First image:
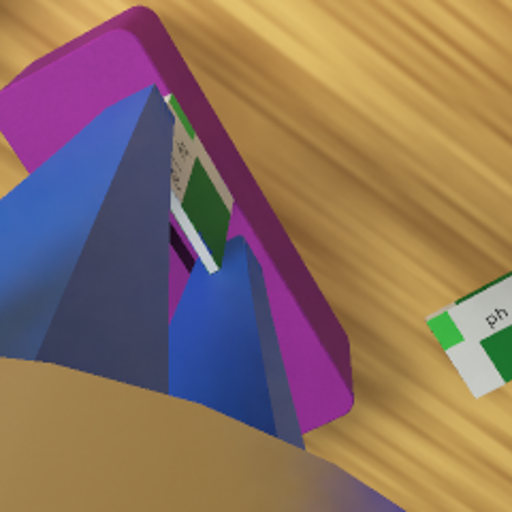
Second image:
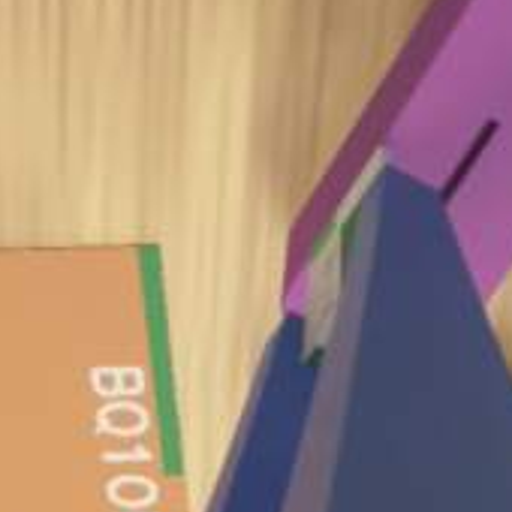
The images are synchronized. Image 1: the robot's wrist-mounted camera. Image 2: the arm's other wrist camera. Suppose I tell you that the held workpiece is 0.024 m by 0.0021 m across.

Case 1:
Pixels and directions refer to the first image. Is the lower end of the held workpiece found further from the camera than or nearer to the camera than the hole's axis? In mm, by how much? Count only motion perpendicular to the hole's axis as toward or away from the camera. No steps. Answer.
19.0 mm nearer

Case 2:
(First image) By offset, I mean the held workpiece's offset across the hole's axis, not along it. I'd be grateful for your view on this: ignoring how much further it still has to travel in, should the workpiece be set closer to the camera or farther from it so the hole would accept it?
farther
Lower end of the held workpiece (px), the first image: (198, 148)
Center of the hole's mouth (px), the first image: (172, 235)
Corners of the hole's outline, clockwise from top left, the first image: (134, 187), (145, 181), (208, 281), (197, 286)
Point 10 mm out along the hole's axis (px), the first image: (165, 256)
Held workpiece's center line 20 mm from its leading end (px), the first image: (187, 186)
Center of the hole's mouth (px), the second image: (458, 176)
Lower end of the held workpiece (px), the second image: (350, 201)
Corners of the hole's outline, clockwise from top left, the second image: (489, 117), (501, 123), (427, 233), (416, 227)
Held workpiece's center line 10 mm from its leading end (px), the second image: (349, 231)
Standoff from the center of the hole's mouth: 0.2 mm
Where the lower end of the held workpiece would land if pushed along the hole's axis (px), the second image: (350, 200)
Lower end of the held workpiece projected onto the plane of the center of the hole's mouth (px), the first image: (198, 148)
